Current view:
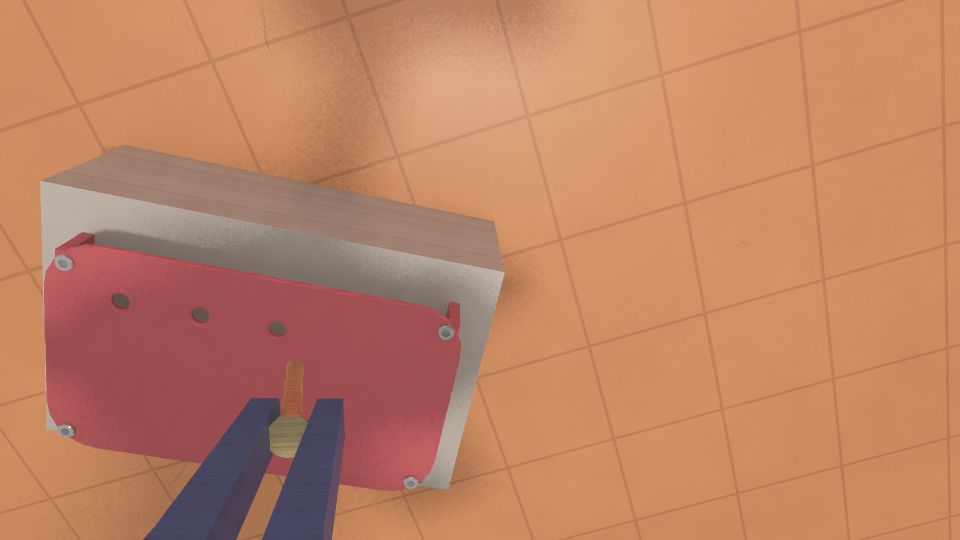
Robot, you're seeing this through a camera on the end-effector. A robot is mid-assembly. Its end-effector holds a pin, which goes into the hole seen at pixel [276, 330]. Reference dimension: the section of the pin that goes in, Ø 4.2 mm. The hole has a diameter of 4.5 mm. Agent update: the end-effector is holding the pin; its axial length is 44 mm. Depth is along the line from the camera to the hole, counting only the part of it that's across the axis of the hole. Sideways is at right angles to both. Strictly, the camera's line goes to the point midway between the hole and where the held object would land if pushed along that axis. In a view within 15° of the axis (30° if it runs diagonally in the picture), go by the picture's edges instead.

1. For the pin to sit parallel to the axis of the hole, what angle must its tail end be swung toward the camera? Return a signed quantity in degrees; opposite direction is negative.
-13.0

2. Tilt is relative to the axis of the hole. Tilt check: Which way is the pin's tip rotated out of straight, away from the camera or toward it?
The tip is rotated 13.0° away from the camera.

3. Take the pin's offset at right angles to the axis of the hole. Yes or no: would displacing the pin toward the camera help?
Yes

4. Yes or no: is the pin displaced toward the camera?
No

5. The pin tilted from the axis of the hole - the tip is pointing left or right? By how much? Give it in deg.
Left, 6.2°

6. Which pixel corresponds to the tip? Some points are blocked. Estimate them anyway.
(295, 358)

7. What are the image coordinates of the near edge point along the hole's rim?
(279, 323)

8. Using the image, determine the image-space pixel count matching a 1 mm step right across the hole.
3.9

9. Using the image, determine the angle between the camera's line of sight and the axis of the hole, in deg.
30.7°

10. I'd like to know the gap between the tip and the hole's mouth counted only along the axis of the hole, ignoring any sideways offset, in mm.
2.6 mm

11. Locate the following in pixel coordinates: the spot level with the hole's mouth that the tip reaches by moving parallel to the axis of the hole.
(297, 353)
